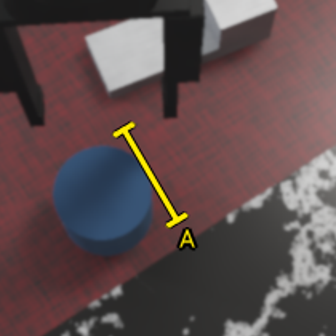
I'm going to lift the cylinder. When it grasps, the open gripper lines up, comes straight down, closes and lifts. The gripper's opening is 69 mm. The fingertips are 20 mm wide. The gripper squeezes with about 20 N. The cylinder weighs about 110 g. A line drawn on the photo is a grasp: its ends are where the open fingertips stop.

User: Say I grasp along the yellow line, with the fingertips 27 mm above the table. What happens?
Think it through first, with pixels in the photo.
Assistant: Open fingertips: (123, 129) and (176, 220)
Way in: clear.
The fingers overlap it by 15 mm from their tips.
They meet a corner or a slope.
That's too steep for friction to hold.
Answer: It slips out as the fingers close.
